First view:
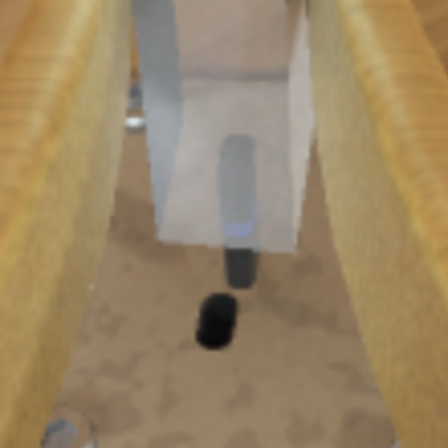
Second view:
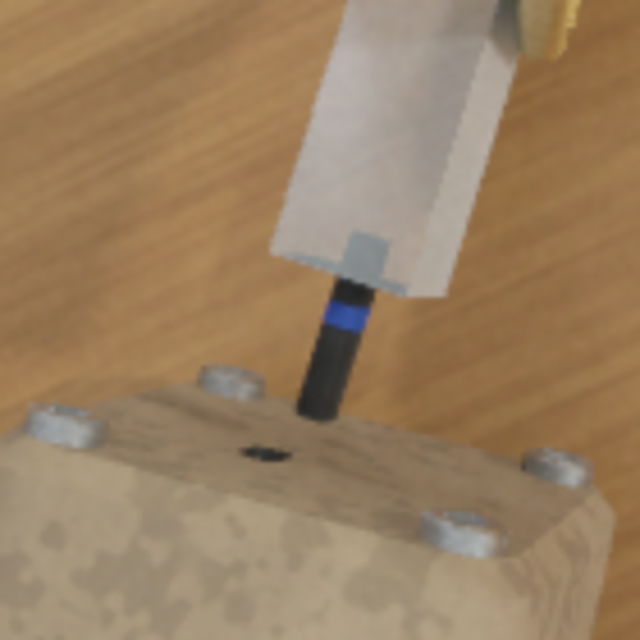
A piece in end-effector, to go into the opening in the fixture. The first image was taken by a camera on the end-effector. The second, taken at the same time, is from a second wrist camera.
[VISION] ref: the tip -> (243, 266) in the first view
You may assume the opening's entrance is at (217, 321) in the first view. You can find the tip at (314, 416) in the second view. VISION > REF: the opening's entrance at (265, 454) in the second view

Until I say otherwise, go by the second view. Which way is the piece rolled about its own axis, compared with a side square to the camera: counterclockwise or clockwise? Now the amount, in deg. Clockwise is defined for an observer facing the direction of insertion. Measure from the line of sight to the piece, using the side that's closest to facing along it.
Unclear from this view: probably between 39.0° clockwise and 6.0° clockwise. A closer look or another angle would help.

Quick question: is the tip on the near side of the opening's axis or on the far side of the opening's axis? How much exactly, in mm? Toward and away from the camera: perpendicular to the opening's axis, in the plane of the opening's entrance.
Far side, 2.7 mm

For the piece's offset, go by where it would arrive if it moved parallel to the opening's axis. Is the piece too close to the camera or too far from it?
Too far

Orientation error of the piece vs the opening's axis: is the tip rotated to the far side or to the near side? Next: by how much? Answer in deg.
Near side, 1.5°

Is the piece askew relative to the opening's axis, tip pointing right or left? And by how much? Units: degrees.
Left, 5.1°

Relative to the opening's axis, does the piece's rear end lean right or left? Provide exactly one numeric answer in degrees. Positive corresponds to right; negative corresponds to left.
5.1
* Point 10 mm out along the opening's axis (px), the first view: (200, 248)
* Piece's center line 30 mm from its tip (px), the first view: (226, 8)
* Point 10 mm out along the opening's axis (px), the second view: (296, 316)
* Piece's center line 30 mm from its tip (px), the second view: (438, 23)
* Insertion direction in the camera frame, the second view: [-0.21, 0.98, -0.04]
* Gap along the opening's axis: 2.9 mm
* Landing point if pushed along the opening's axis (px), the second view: (306, 455)
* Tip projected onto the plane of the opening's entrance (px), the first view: (247, 287)
